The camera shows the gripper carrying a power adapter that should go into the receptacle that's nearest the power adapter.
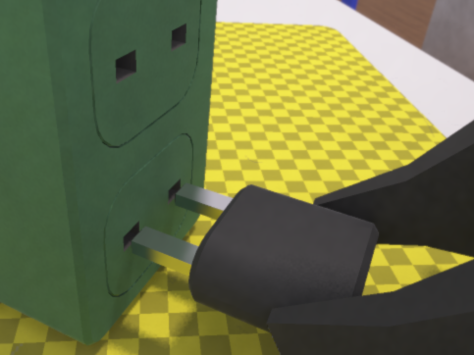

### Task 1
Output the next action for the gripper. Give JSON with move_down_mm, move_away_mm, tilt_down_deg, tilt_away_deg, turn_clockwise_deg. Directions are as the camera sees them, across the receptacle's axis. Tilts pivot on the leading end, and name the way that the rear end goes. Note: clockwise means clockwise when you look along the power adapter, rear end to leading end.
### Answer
{"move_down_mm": -0.1, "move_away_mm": -0.1, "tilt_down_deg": 0, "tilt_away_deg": 0, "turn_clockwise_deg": 0}
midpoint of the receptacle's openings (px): (154, 212)
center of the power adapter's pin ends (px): (159, 214)
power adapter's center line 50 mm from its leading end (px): (345, 283)
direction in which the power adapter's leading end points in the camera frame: [-0.90, -0.28, 0.33]
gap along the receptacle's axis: 1.6 mm
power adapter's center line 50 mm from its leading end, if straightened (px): (346, 282)
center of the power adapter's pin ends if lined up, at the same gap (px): (159, 214)
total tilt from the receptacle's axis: 0 degrees
